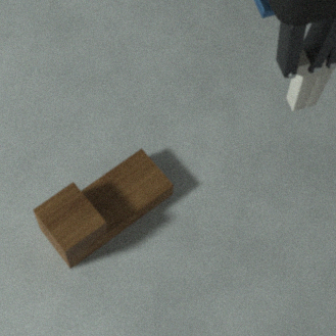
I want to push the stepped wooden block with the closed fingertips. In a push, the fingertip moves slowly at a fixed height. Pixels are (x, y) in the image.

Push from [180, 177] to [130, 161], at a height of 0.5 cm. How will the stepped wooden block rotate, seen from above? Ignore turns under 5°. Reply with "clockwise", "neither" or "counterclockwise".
counterclockwise
